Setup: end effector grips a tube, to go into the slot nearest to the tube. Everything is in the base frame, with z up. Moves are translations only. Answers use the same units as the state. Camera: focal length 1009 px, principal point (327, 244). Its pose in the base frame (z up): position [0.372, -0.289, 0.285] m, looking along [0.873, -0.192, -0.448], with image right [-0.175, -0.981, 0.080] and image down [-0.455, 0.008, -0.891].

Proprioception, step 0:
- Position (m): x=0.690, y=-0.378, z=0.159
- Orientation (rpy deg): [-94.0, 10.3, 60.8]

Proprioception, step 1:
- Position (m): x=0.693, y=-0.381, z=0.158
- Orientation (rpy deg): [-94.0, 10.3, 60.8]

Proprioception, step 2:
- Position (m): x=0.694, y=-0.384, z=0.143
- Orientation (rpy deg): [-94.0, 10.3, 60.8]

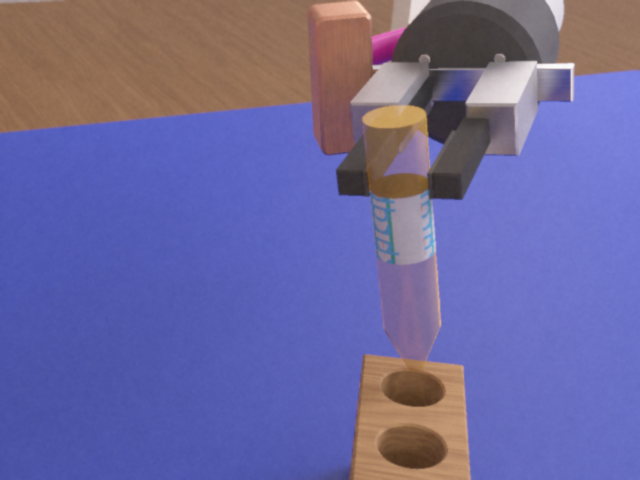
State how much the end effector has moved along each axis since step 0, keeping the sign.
x=0.004, y=-0.006, z=-0.016
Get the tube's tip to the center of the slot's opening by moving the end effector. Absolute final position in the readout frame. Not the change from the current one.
x=0.691, y=-0.383, z=0.136
